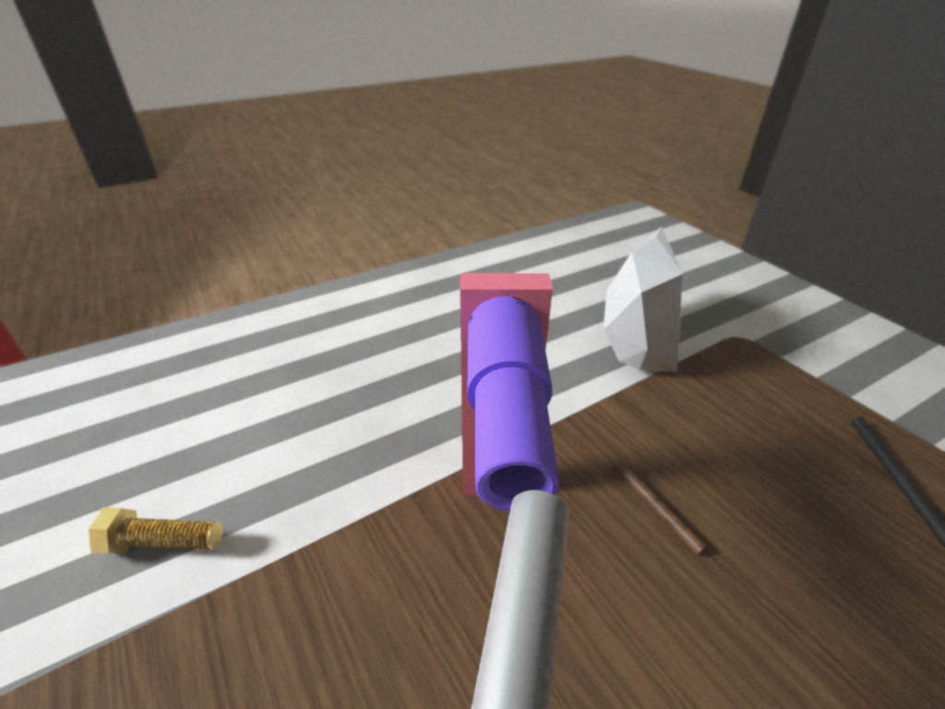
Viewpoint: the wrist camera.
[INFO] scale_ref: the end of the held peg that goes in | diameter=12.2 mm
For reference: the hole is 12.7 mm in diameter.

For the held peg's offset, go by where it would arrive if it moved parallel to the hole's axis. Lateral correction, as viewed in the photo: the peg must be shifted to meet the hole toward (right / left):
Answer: Left
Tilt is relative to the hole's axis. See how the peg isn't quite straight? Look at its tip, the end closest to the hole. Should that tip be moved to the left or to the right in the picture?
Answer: Left
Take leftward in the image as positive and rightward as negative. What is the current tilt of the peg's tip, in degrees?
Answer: -13°
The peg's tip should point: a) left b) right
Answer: a
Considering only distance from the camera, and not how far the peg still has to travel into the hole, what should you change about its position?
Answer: Move it closer to the camera
